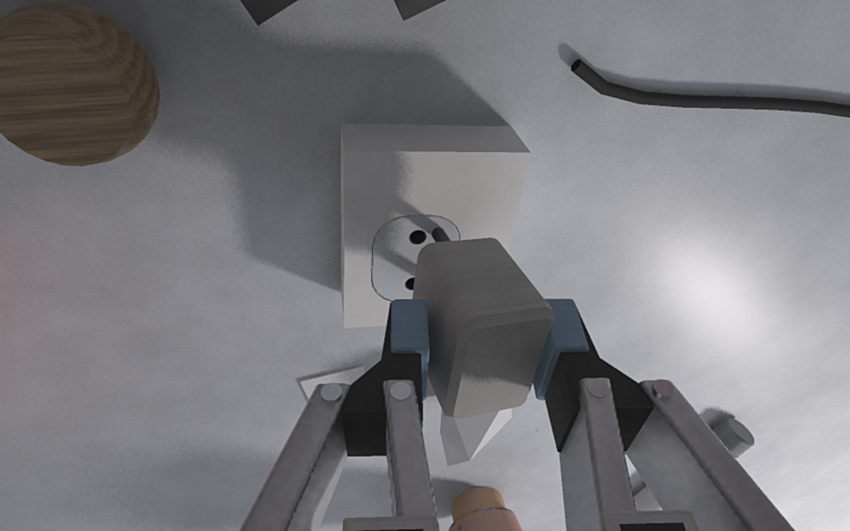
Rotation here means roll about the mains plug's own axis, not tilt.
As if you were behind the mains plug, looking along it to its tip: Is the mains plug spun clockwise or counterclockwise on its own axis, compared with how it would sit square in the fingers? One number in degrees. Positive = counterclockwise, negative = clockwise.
-5
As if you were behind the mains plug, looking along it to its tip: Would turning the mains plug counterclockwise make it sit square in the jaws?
yes
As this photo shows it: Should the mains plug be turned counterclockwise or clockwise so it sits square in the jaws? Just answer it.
counterclockwise
